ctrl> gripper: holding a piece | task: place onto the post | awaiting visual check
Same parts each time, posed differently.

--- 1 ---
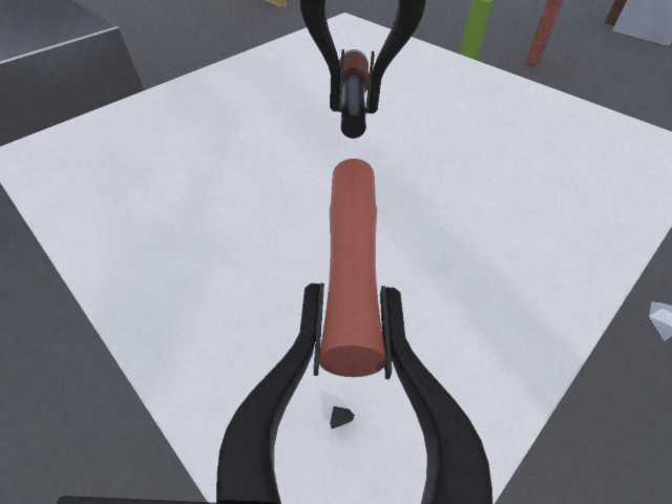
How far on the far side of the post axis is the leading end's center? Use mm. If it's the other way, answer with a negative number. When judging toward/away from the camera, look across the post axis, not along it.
0.1
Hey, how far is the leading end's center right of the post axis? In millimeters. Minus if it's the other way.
0.0
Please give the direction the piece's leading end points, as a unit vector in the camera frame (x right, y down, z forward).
[0.03, -0.73, 0.68]

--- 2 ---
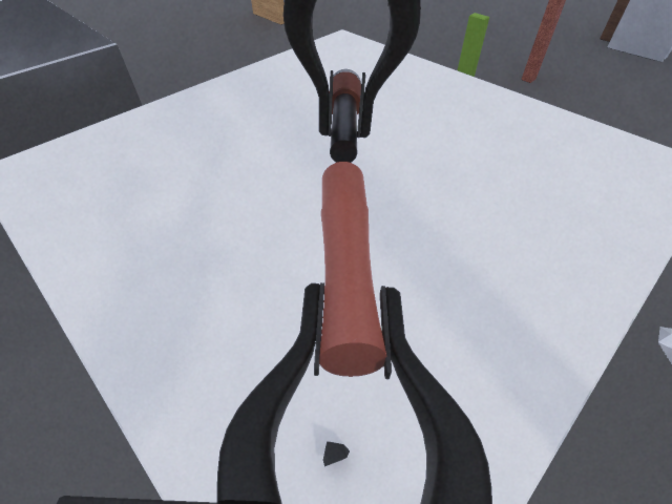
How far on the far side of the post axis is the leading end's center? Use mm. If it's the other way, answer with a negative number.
1.5
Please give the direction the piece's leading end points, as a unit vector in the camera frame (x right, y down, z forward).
[-0.02, -0.71, 0.70]

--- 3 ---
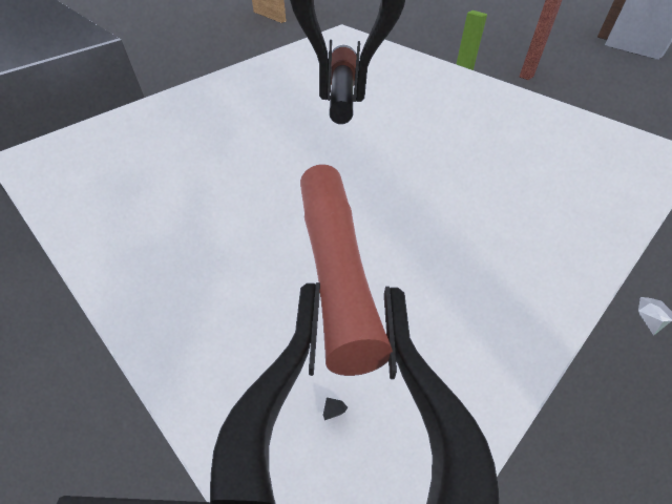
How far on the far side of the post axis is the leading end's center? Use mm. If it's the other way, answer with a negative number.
4.9
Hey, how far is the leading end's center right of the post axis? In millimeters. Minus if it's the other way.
-7.1
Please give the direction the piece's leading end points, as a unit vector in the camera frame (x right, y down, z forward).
[-0.15, -0.69, 0.70]

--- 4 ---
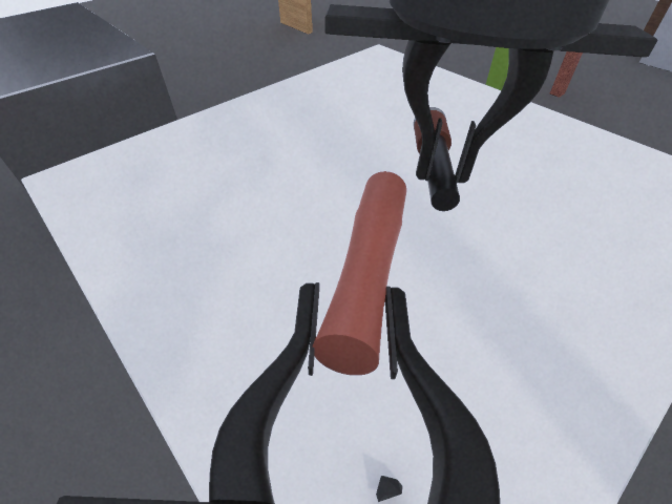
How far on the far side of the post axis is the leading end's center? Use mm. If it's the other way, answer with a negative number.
-13.2
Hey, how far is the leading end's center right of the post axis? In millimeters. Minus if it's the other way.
-24.5
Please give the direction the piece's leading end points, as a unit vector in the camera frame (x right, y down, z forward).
[0.22, -0.65, 0.73]

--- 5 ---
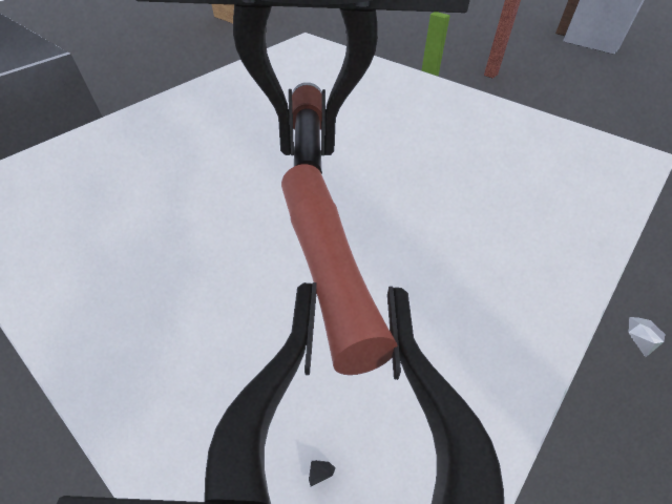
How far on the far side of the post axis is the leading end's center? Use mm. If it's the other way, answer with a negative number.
-0.7
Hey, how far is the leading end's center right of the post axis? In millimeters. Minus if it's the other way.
-2.3
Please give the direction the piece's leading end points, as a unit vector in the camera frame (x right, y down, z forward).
[-0.26, -0.69, 0.68]

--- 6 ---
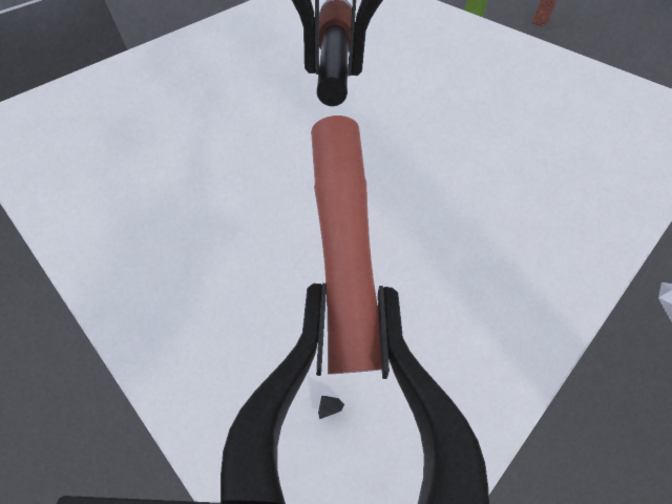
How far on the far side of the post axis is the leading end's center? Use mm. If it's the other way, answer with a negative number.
0.0
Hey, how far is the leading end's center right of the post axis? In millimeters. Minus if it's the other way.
2.0
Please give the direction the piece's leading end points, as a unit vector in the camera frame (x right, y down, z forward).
[-0.08, -0.94, 0.32]

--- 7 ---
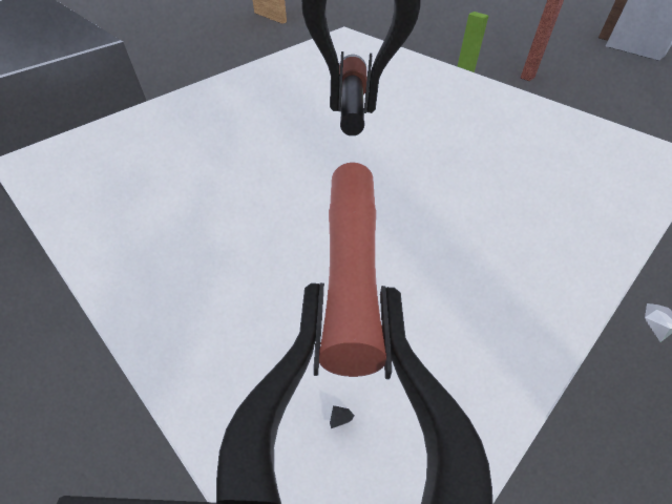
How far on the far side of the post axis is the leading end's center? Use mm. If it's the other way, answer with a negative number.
0.0
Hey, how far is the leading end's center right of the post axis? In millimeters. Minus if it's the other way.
0.0
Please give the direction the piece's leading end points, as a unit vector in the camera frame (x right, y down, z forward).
[0.03, -0.71, 0.70]

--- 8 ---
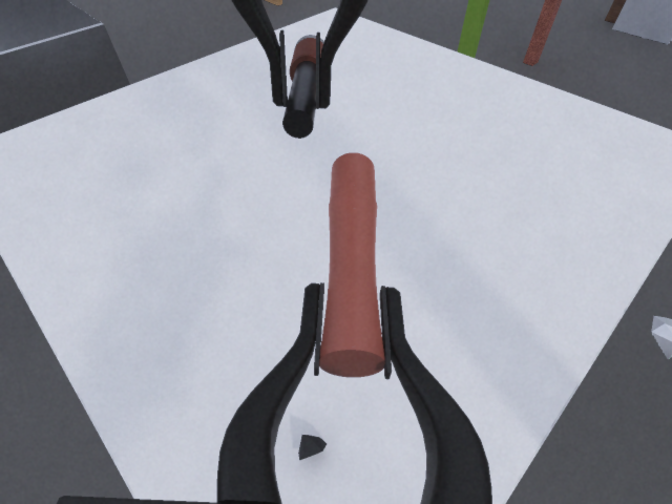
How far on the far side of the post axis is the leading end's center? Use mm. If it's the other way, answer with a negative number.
11.7
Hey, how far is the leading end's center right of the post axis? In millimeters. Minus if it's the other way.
24.1
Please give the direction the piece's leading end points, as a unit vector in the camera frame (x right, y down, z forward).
[0.03, -0.77, 0.64]
